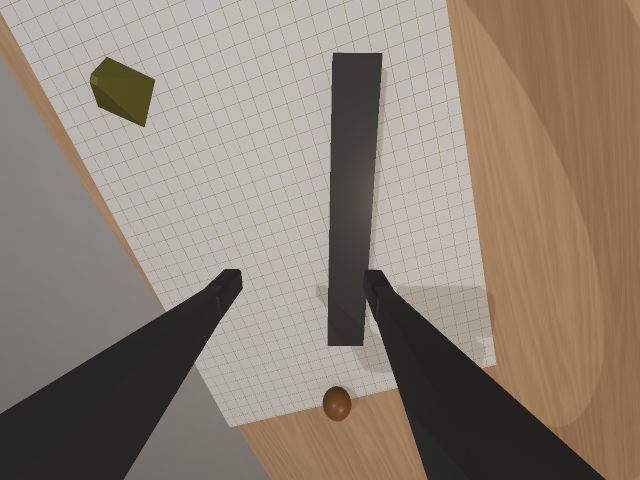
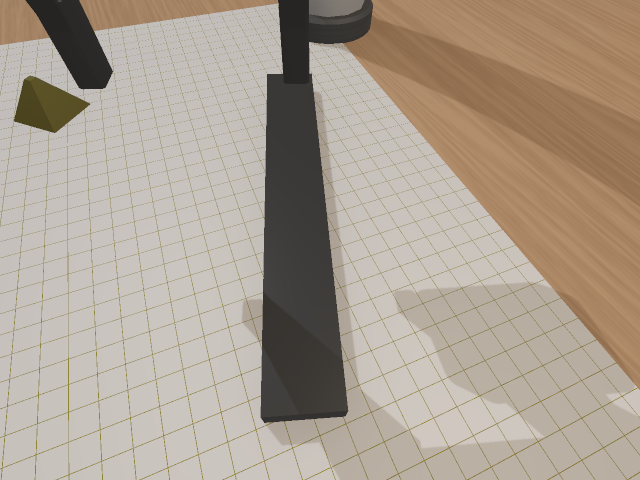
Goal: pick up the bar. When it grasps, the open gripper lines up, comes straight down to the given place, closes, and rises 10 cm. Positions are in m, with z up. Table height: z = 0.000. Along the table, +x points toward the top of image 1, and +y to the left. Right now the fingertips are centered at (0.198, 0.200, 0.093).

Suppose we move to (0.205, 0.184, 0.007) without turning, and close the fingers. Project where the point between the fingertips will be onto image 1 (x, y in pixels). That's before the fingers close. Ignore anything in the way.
(328, 229)

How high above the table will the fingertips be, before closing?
0.007 m

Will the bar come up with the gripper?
No.
